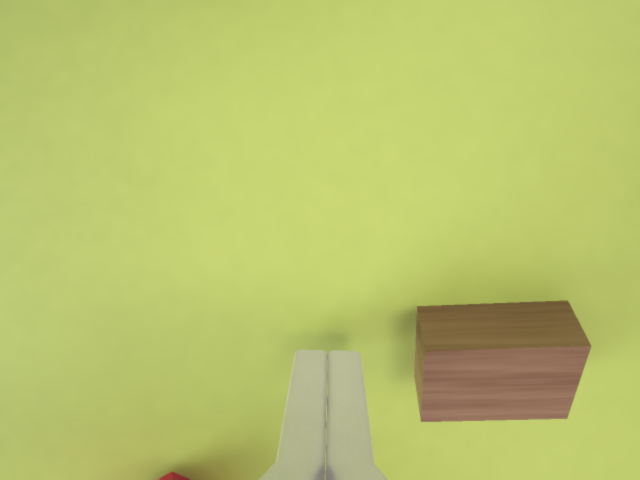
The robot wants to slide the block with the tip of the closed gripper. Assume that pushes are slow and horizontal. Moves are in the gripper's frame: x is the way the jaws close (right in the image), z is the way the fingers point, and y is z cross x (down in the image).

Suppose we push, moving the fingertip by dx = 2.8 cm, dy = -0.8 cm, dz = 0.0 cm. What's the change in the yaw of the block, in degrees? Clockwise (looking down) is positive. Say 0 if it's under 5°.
15

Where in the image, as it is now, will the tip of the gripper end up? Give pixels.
(441, 344)

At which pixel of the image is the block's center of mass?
(492, 362)

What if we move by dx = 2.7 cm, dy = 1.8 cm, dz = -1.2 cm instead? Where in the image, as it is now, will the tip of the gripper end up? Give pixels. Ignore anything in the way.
(430, 446)

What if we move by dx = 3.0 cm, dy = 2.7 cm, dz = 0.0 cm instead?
(430, 427)

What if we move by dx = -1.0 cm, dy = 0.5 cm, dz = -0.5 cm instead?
(288, 392)

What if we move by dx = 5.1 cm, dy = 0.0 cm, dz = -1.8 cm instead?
(548, 429)

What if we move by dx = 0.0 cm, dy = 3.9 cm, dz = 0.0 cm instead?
(325, 447)
